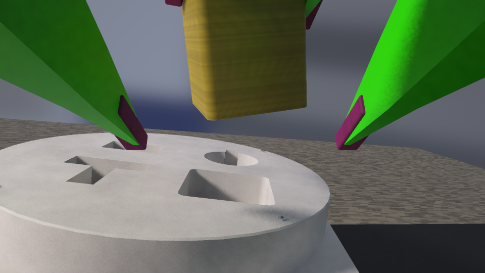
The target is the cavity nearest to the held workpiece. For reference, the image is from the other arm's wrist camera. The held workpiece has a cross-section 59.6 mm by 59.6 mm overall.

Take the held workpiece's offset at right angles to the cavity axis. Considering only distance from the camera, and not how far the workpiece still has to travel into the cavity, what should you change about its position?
Move it farther from the camera

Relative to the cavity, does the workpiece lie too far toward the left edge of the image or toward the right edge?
It lies too far toward the right edge.

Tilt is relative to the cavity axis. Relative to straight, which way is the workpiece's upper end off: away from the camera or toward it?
Its upper end is off toward the camera.

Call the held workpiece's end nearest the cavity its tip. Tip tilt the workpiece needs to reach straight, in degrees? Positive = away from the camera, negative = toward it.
-8°

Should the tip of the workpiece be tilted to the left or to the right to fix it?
The tip should be tilted to the left.

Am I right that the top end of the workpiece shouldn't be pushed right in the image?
No
